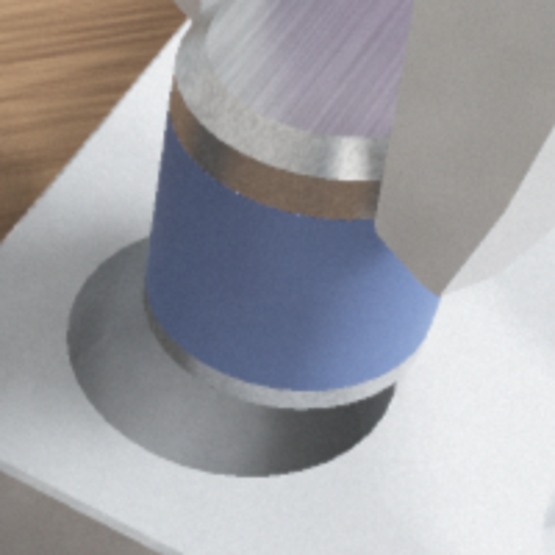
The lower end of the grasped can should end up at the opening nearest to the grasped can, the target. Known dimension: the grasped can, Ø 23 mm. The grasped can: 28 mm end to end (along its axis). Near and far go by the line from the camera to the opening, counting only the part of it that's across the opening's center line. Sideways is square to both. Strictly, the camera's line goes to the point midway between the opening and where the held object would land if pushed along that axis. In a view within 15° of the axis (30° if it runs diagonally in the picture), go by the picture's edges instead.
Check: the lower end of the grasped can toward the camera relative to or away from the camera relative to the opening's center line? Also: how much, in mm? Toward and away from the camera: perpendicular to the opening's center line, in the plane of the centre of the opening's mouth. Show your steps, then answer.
Lower end at (279, 319), opening at (230, 343)
Gap along the axis ≈ 2.1 mm
Pushed straight in, it lands at (274, 335)
Its miss has a component of 19.2 px away from the camera
Scale that way ≈ 8.93 px/mm
Offset = 19.2 / 8.93 = 2.2 mm
So: away, 2.2 mm

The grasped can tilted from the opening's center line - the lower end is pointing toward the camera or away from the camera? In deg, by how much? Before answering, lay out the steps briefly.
Lower end at (279, 319)
20 mm back along its center line: (323, 134)
If it were straight, that would be at (332, 143)
The difference has a component of 7.2 px away from the camera
At about 9.28 px/mm, that's 7.2 / 9.28 = 0.8 mm
Its tail end leans asin(0.8 / 20) = 2° that way, so its lower end points toward the camera
So: toward, 2°

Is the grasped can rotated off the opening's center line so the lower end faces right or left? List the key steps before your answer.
Lower end at (279, 319)
20 mm back along its center line: (323, 134)
If it were straight, that would be at (332, 143)
The difference has a component of 11.0 px left
At about 14.03 px/mm, that's 11.0 / 14.03 = 0.8 mm
Its tail end leans asin(0.8 / 20) = 2° that way, so its lower end points right
So: right
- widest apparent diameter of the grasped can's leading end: 234 px
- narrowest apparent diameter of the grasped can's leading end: 162 px
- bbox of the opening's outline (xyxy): [68, 226, 398, 476]
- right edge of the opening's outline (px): (396, 385)
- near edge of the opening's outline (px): (193, 469)
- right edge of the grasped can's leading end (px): (396, 344)
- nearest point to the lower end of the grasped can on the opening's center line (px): (234, 328)
